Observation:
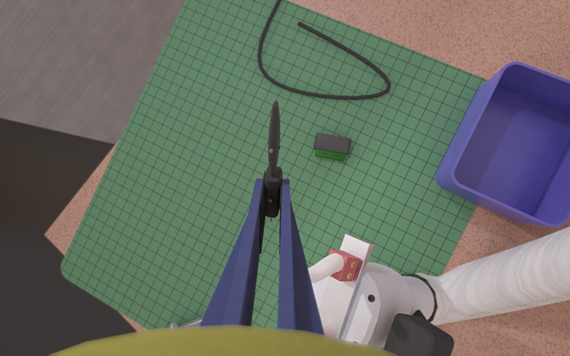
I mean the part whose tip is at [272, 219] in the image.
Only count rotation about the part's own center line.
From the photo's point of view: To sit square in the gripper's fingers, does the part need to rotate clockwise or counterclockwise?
Counterclockwise
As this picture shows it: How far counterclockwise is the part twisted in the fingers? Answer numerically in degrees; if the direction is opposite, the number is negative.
-9.6
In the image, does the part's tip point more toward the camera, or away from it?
Away
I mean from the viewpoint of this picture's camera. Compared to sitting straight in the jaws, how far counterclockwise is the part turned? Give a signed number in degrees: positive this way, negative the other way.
-9.6
